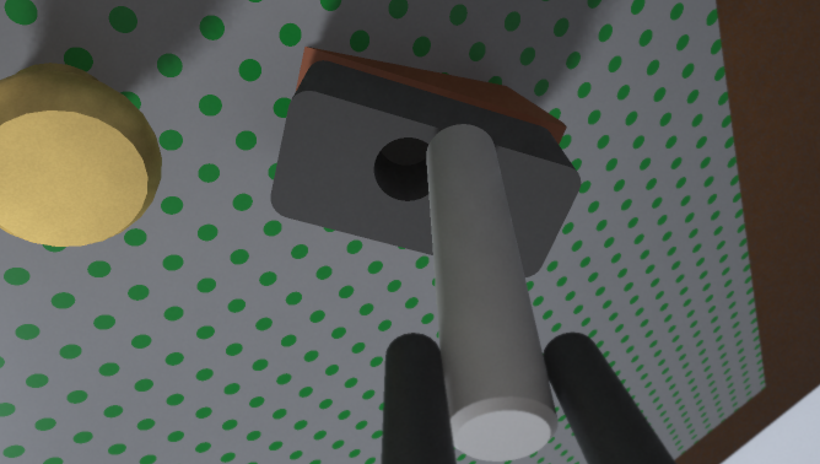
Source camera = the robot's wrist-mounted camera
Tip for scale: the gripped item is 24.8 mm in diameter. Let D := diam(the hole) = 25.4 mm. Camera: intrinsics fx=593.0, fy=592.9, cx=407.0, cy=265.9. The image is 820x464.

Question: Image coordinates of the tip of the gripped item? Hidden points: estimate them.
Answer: (460, 151)
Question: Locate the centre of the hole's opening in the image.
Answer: (407, 170)
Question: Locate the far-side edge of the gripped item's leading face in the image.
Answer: (463, 175)
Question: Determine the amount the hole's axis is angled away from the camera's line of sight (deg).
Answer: 22 degrees
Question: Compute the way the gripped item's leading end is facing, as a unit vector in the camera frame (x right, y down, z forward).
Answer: [-0.02, -0.68, 0.73]
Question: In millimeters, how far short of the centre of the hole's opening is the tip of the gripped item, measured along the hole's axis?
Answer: 4.5 mm
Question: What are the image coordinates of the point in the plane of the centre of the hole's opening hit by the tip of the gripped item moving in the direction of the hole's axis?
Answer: (459, 147)
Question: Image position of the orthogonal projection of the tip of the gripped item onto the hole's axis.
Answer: (407, 174)
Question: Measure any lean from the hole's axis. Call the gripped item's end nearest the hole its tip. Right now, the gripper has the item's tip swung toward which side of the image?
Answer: Right
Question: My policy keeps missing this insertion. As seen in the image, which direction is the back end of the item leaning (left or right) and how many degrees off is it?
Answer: Left, 2 degrees
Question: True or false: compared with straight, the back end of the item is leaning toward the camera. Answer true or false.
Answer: false
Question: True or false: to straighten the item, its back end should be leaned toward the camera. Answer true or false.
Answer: true
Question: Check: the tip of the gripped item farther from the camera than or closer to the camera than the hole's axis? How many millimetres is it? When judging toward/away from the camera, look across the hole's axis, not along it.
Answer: Closer, 5.5 mm
